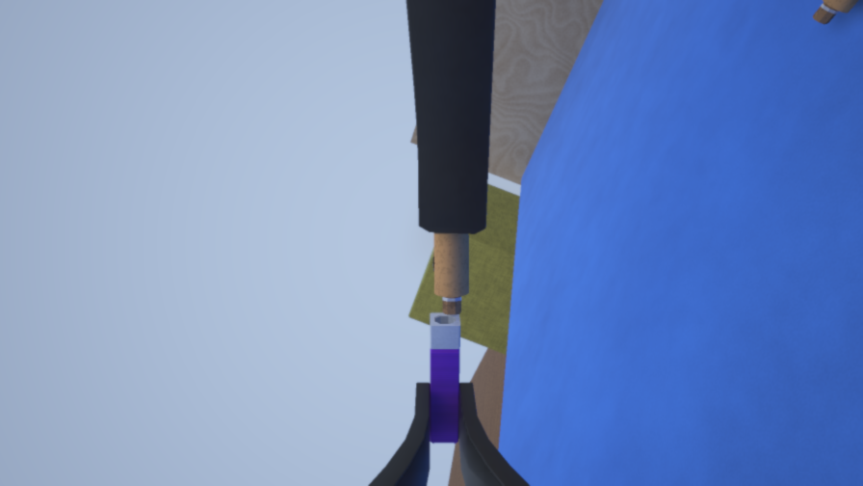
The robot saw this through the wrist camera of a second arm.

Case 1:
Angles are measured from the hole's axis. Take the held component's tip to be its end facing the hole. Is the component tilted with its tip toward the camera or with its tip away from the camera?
It's tilted 12° with its tip toward the camera.
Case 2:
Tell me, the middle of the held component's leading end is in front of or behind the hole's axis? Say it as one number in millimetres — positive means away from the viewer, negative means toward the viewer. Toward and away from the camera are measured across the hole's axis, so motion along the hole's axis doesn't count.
+2
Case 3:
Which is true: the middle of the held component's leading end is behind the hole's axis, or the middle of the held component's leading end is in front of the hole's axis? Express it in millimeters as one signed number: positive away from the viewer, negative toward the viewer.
+2
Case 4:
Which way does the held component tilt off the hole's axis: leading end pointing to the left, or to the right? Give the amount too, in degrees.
1° right
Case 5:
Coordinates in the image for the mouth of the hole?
[444, 319]
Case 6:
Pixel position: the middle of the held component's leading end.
[452, 313]
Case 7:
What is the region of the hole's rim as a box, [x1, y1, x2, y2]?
[435, 315, 454, 323]
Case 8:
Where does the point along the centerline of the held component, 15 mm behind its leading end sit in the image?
[451, 262]
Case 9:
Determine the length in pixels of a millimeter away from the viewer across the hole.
1.5
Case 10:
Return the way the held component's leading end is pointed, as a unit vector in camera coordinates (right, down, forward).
[0.01, 1.00, 0.10]
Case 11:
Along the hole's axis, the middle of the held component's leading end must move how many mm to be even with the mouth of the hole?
1 mm
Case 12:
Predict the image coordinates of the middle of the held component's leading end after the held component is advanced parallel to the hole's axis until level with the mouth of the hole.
[452, 317]
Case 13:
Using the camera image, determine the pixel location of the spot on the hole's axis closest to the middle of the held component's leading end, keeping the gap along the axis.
[444, 315]
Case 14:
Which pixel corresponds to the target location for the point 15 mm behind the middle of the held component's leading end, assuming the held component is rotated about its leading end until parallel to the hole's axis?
[452, 264]
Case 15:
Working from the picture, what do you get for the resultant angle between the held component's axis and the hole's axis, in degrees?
12
